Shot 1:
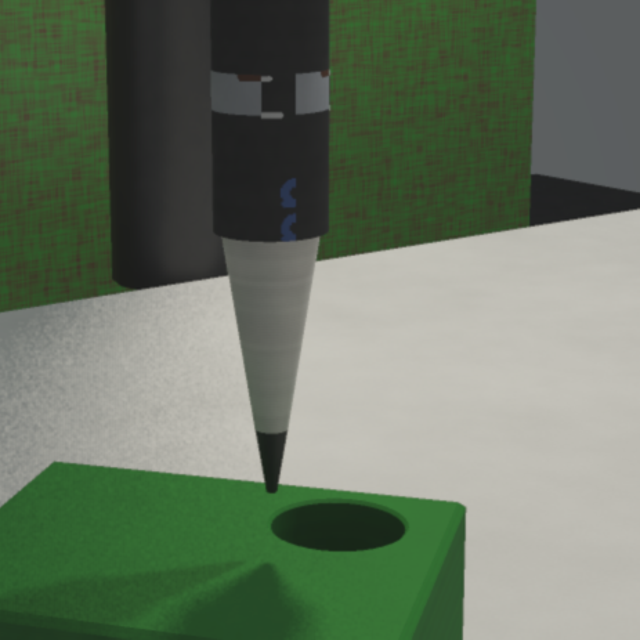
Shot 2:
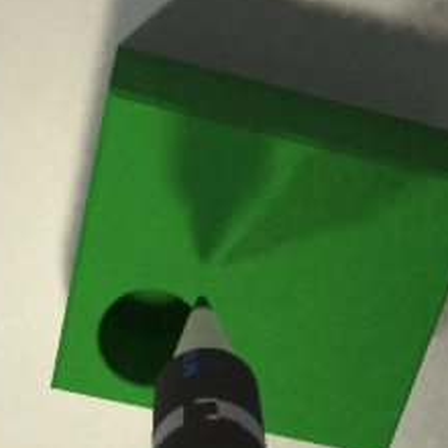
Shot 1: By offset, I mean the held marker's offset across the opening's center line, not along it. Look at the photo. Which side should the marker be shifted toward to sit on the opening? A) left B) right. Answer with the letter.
B
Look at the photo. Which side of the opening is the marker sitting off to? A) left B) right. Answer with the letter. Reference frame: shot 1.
A
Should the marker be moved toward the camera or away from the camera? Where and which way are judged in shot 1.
away from the camera
